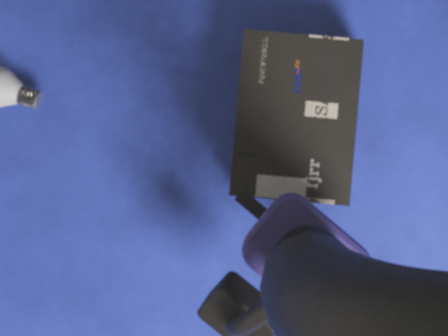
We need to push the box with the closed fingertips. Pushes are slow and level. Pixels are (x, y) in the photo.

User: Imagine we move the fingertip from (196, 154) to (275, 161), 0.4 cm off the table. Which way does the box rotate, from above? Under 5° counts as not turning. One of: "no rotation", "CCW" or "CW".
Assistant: CCW
